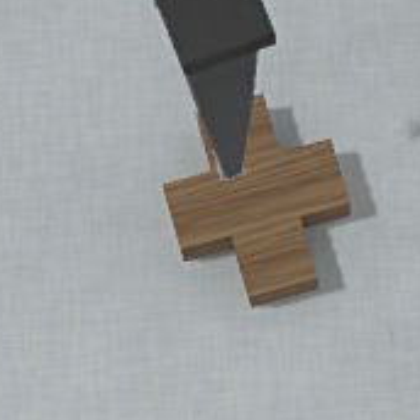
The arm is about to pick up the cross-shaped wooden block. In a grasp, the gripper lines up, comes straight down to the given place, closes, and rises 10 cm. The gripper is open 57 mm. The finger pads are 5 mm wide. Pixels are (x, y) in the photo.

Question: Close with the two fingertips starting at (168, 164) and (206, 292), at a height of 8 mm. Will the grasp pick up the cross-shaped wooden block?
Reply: Yes.
